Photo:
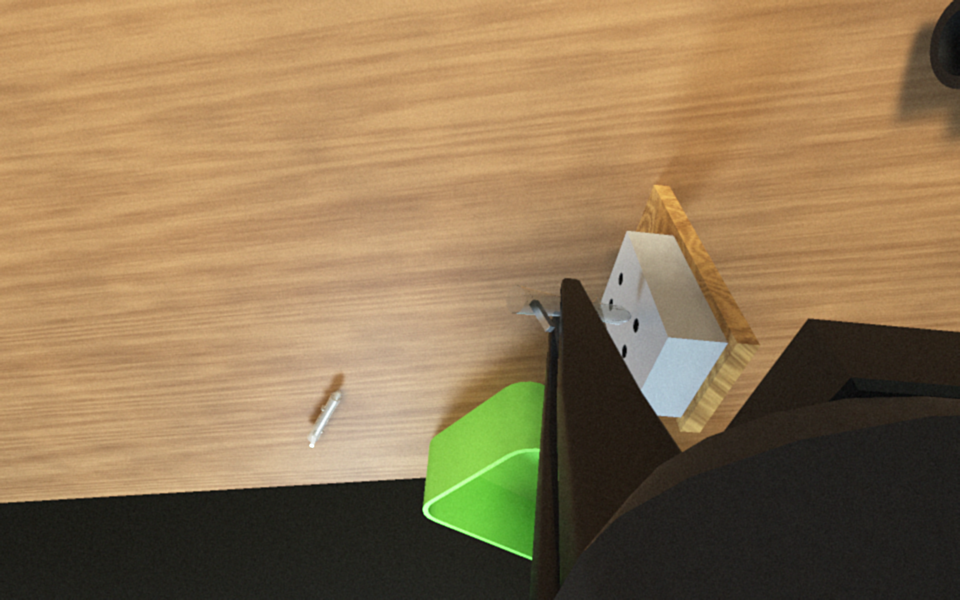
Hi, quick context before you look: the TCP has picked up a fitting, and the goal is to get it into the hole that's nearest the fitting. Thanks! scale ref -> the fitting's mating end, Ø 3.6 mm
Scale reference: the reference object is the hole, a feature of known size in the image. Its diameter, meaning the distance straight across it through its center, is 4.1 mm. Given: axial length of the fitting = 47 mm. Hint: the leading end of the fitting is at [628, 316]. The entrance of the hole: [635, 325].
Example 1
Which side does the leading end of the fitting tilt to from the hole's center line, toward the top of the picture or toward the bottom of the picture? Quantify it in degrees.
1.7 degrees down

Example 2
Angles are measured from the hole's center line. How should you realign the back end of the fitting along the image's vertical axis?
Tilt it down

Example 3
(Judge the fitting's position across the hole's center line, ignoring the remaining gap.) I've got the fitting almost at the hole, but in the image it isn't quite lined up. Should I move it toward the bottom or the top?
bottom

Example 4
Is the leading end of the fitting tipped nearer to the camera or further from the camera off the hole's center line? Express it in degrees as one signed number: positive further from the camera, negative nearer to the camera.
34.2

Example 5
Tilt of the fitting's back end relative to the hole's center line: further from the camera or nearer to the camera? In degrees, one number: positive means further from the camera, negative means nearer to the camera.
-34.2

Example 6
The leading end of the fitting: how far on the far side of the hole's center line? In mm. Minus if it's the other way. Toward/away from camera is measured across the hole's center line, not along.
2.4
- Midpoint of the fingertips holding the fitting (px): [563, 301]
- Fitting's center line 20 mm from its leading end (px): [585, 310]
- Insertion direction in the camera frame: [0.99, 0.09, 0.07]
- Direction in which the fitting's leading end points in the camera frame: [0.78, 0.11, 0.62]
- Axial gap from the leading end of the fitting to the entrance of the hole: 1.6 mm
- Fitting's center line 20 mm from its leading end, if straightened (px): [563, 310]
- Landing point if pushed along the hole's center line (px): [633, 317]
